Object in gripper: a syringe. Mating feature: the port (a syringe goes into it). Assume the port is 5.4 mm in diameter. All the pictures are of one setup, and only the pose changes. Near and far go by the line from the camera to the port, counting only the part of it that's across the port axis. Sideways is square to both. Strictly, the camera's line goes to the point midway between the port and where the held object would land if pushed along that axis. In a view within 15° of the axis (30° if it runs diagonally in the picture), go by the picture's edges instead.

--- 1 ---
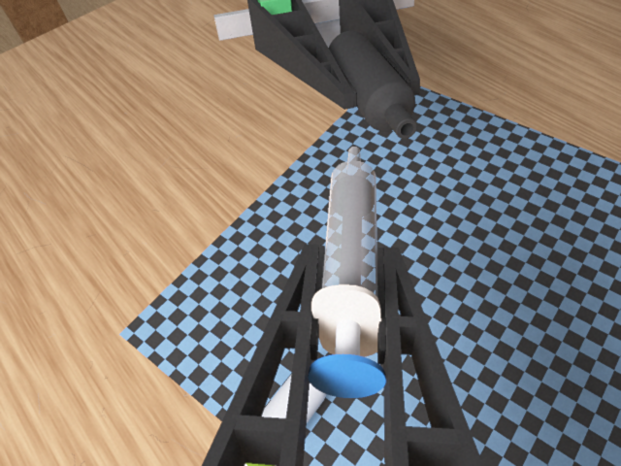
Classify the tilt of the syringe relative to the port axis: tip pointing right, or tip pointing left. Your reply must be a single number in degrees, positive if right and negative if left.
17.6
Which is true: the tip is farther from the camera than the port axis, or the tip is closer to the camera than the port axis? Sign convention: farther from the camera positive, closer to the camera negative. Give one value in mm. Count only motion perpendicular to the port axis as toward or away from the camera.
-15
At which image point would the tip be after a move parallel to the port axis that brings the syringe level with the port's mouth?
(344, 133)
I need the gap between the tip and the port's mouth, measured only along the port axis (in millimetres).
13 mm

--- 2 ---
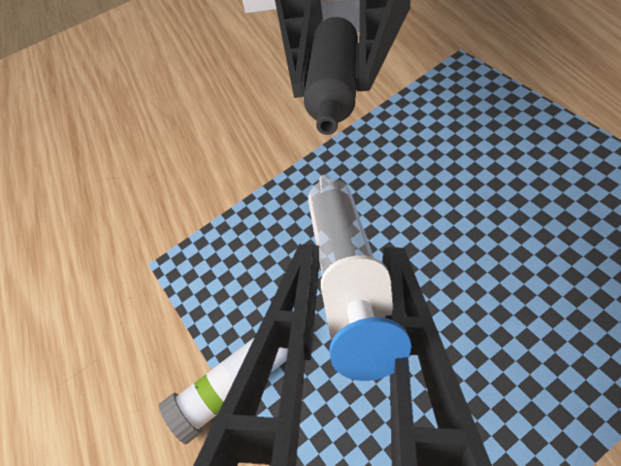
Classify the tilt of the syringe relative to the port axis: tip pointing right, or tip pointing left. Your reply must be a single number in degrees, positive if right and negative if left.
-8.8
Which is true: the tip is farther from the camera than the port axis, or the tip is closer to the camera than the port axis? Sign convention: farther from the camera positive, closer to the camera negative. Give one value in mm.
6
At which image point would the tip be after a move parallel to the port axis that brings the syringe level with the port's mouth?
(328, 139)
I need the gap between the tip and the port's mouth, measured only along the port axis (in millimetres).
26 mm

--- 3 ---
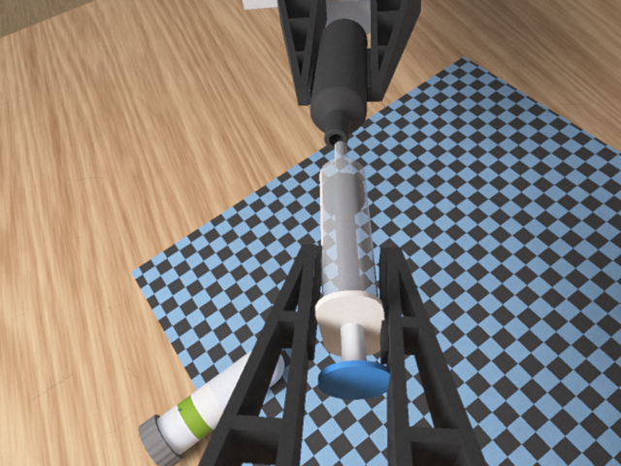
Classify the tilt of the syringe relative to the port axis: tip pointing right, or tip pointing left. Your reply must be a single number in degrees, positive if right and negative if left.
-4.8
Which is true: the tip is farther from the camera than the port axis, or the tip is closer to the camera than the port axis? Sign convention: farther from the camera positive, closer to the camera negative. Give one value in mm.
-1
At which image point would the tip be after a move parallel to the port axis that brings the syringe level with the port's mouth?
(340, 138)
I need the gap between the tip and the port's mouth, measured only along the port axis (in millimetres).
4 mm

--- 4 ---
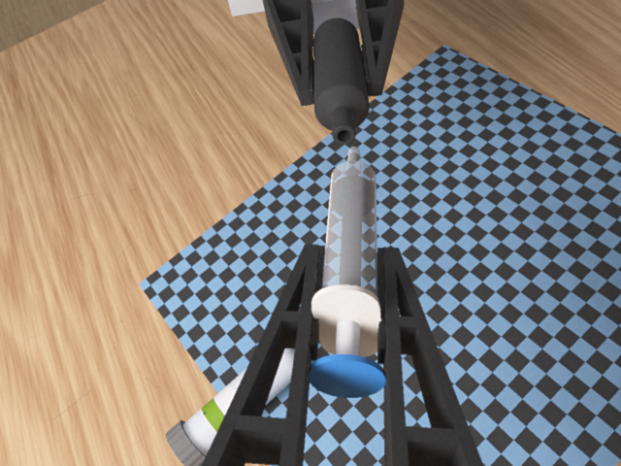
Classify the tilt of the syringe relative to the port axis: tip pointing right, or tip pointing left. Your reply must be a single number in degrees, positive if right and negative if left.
4.7
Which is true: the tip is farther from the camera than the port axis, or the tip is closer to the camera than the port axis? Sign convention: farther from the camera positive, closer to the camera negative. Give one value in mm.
-1
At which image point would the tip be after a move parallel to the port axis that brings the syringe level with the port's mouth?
(352, 132)
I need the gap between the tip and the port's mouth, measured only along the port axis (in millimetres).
12 mm

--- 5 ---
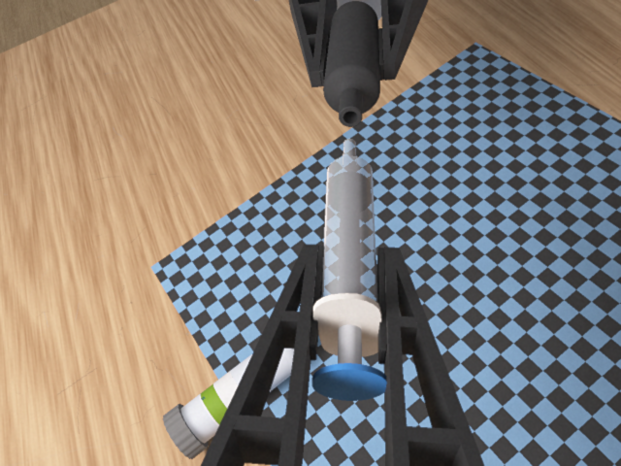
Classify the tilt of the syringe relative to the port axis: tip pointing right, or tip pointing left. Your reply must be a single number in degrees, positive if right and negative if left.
-1.7
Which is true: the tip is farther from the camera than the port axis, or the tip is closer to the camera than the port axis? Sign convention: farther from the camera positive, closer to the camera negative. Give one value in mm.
3
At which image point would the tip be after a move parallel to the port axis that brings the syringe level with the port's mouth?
(350, 125)
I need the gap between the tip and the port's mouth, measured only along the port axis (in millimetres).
11 mm

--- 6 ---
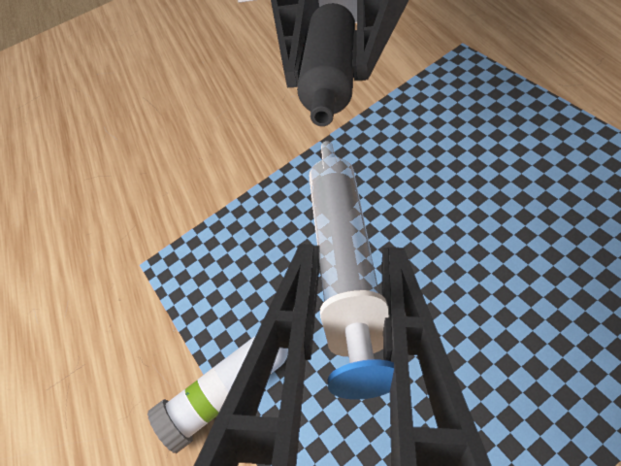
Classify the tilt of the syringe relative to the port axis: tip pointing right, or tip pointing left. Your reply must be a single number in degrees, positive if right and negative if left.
-9.6
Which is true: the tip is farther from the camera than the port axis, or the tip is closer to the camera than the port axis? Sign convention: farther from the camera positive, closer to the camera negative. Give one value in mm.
2
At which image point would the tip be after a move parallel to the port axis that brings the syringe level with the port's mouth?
(329, 122)
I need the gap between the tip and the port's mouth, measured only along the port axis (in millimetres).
15 mm

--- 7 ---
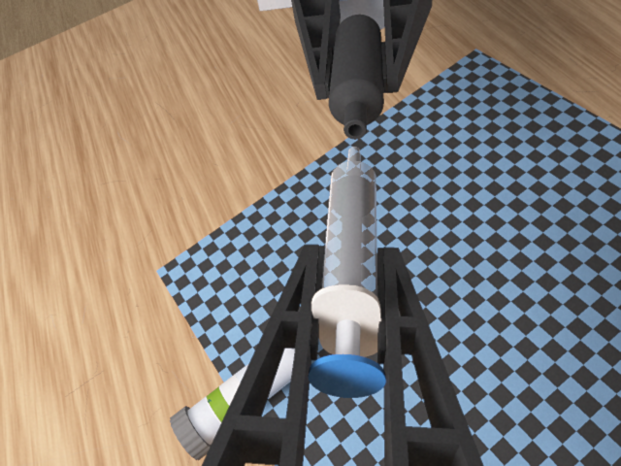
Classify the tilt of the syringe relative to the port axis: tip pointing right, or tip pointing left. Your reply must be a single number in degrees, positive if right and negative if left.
0.0
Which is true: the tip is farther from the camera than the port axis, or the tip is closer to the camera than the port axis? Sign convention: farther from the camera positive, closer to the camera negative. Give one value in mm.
0
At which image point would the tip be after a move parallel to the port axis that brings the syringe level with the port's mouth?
(355, 130)
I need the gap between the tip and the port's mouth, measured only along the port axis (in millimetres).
13 mm

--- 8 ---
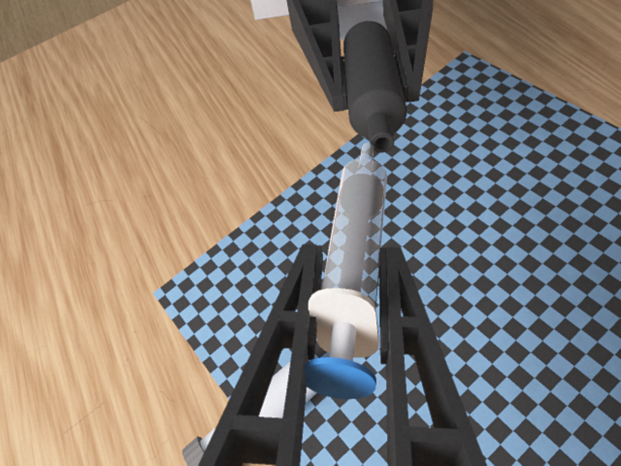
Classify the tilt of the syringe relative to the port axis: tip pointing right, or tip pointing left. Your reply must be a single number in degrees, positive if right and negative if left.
8.8
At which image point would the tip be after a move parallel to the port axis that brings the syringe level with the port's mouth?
(367, 143)
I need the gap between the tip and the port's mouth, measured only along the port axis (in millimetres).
2 mm
